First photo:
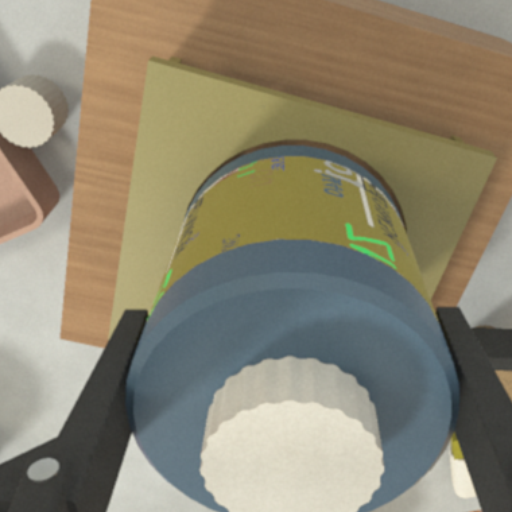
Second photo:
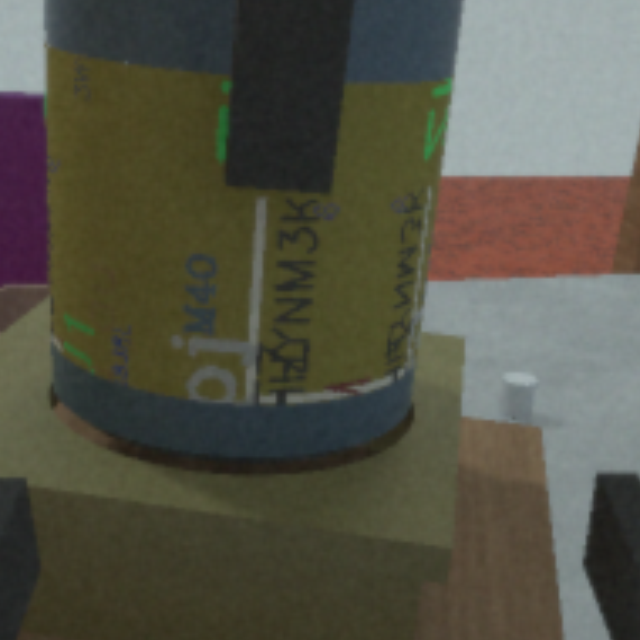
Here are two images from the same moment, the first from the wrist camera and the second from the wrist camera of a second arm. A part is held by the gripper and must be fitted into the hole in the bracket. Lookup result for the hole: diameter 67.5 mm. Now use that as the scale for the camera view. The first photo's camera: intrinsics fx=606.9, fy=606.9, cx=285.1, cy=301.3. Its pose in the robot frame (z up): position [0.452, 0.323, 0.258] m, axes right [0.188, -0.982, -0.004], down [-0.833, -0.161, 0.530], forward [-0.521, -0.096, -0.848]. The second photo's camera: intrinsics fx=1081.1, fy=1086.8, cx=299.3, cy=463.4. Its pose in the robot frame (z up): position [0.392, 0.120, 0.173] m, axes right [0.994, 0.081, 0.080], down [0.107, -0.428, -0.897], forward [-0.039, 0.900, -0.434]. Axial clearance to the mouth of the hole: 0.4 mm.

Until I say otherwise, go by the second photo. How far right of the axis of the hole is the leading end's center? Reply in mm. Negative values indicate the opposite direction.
-0.2
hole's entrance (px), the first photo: [294, 250]
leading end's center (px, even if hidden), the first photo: [292, 251]
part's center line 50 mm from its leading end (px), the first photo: [292, 352]
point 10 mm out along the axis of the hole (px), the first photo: [294, 266]
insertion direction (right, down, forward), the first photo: [0.00, -0.53, 0.85]
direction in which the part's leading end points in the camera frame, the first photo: [0.01, -0.53, 0.85]
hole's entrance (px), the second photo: [234, 393]
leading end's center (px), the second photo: [233, 390]
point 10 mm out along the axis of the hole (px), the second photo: [237, 342]
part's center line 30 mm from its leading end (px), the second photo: [242, 230]
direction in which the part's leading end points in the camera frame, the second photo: [-0.08, 0.90, 0.43]
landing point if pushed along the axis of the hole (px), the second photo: [233, 392]
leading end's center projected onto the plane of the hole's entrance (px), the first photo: [292, 251]
